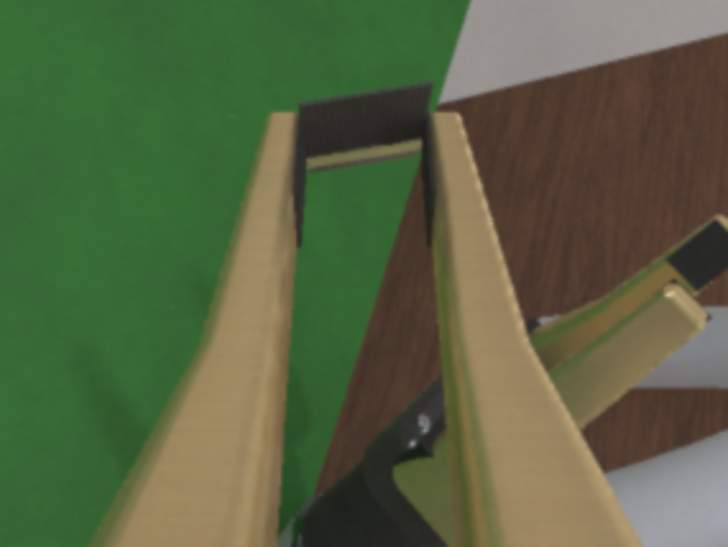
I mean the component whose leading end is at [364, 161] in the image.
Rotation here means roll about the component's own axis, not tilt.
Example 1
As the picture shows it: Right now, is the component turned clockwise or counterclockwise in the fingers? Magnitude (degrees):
counterclockwise, 10 deg
